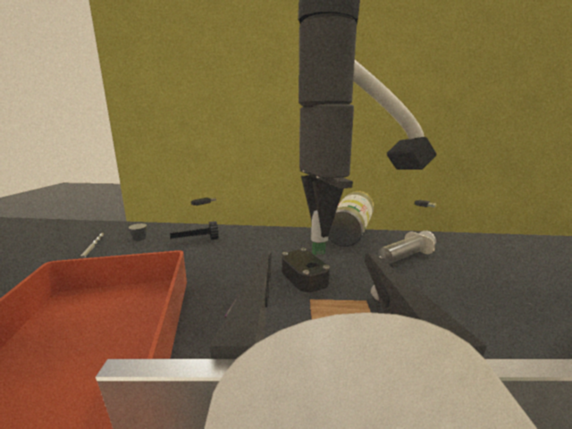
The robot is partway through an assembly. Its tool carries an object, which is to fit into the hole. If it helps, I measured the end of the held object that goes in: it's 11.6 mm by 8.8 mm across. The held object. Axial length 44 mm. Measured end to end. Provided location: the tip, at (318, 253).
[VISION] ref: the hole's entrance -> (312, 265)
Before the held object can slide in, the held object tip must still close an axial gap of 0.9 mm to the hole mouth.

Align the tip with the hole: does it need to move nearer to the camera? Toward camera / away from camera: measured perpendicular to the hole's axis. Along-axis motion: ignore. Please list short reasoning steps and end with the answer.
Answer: Tip at (318, 253), hole at (312, 265)
Gap along the axis ≈ 0.9 mm
Pushed straight in, it lands at (318, 254)
Its miss has a component of 11.6 px further from the camera
Scale that way ≈ 0.45 px/mm
Offset = 11.6 / 0.45 = 25.8 mm
Answer: Yes

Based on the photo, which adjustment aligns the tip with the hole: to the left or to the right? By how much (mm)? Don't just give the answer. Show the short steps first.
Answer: Tip at (318, 253), hole at (312, 265)
Gap along the axis ≈ 0.9 mm
Pushed straight in, it lands at (318, 254)
Its miss has a component of 5.6 px to the right
Scale that way ≈ 1.02 px/mm
Offset = 5.6 / 1.02 = 5.5 mm
Answer: Left, 5.5 mm

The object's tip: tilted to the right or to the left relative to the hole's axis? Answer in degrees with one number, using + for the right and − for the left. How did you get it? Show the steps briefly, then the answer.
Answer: Tip at (318, 253)
20 mm back along its center line: (319, 235)
If it were straight, that would be at (319, 235)
The difference has a component of 0.6 px to the right
At about 1.0 px/mm, that's 0.6 / 1.0 = 0.6 mm
Its top leans asin(0.6 / 20) = 2° that way, so its tip points to the left
Answer: -2

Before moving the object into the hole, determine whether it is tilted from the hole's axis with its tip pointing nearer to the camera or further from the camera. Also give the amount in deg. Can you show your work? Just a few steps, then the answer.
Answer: If it were straight, the object would be seen about 65° from end-on
It's seen about 64° from end-on
Its top leans 65 - 64 = 1° nearer to the camera, so its tip points further from the camera
Answer: Further, 1 degree

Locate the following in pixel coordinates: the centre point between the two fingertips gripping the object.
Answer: (320, 233)

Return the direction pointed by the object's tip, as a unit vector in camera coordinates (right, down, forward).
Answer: [-0.03, 0.95, 0.32]
